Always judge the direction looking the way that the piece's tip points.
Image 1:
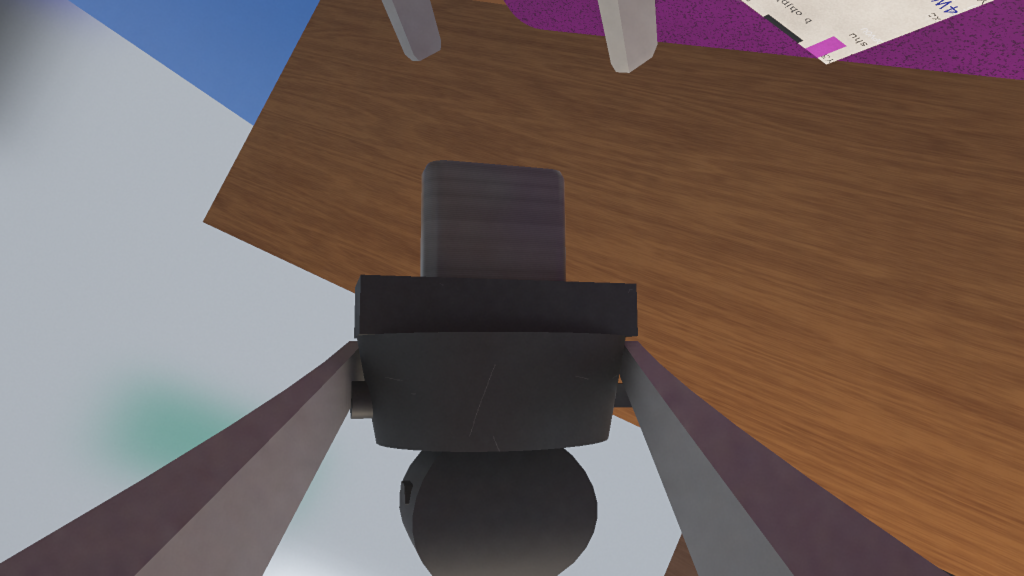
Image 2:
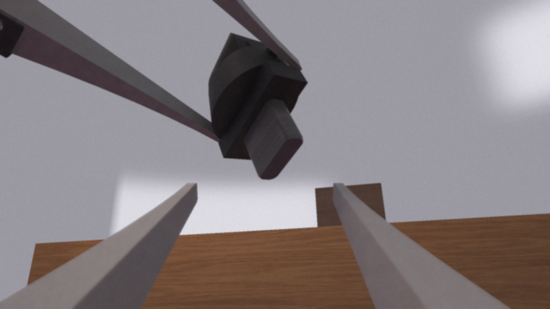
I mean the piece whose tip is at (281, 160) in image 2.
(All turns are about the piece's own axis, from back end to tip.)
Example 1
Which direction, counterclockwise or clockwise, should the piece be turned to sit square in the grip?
counterclockwise
